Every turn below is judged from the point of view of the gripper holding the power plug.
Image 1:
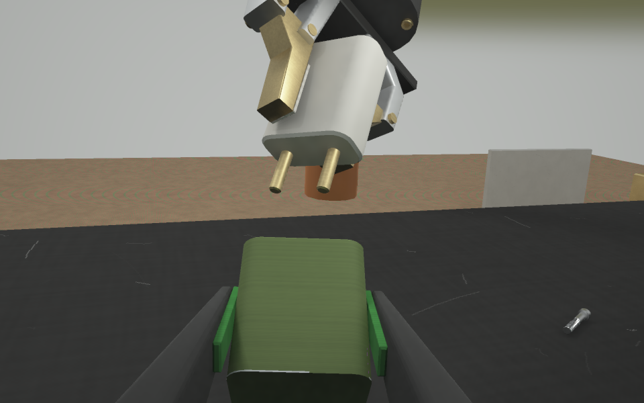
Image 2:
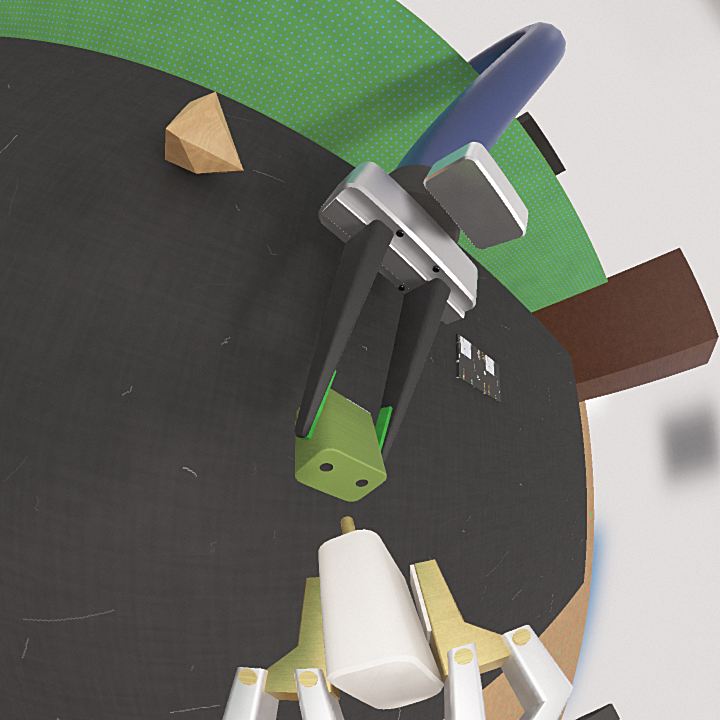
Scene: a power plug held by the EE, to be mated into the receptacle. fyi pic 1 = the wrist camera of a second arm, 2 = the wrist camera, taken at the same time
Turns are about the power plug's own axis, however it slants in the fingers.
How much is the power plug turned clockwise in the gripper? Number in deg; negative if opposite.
-16.1

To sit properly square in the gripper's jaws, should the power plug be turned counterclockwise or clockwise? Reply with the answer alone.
clockwise
